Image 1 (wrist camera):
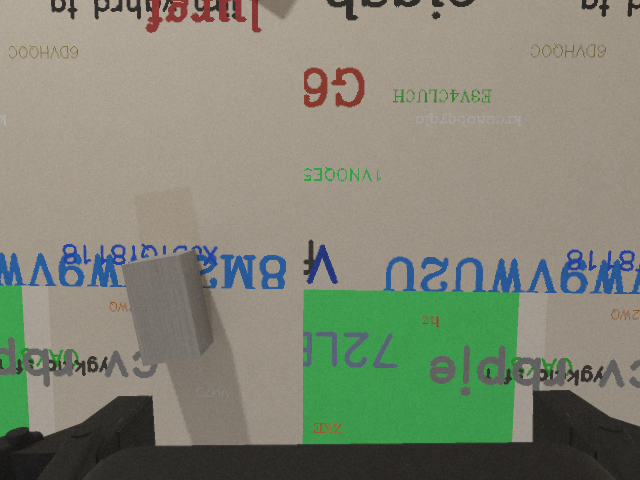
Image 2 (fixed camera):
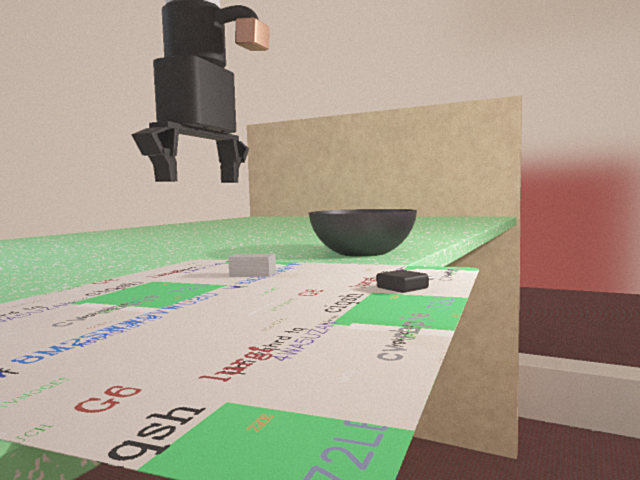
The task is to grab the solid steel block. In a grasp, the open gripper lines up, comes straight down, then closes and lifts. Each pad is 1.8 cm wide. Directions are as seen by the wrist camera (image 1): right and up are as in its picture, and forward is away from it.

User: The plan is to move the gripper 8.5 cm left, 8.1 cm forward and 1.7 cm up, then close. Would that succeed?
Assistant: No

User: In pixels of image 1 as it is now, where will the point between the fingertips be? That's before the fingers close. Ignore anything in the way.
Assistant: (148, 315)

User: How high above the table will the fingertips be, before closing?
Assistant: 3.1 cm
